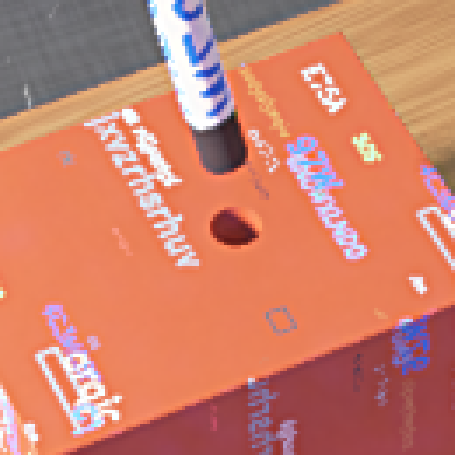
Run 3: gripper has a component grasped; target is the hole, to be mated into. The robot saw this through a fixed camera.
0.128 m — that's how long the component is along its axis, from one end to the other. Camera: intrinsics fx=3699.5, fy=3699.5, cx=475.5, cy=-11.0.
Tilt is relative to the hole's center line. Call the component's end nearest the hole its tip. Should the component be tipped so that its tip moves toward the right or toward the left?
Its tip should move toward the left.
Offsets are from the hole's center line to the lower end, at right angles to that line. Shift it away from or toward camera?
Away
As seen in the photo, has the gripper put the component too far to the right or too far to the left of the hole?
It has put it too far to the left.
